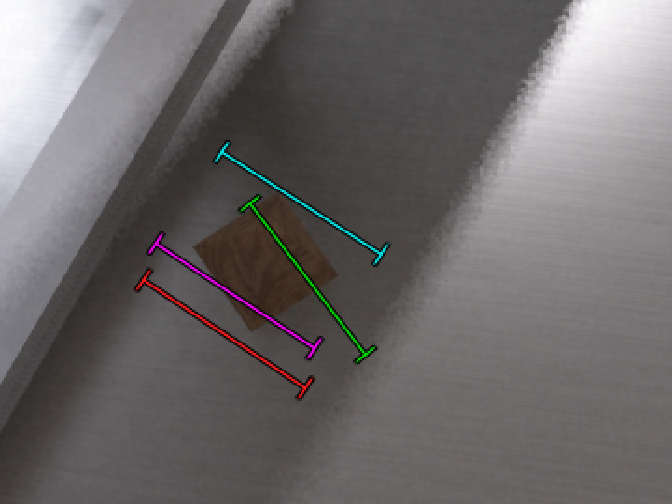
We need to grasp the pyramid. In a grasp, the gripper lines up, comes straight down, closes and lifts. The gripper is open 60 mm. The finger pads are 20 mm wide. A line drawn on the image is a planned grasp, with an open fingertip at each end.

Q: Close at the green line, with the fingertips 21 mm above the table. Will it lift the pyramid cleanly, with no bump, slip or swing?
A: Yes.
